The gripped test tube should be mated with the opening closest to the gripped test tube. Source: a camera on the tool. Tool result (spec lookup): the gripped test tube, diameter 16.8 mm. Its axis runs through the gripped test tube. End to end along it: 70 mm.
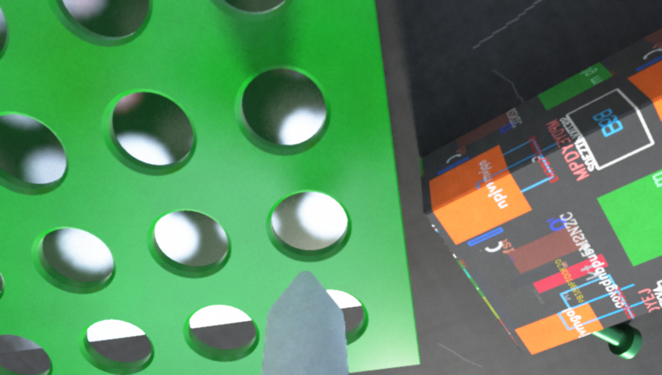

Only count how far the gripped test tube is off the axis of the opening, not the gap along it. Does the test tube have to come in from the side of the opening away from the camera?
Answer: Yes
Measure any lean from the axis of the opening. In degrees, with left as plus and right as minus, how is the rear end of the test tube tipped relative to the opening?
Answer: -2.1°
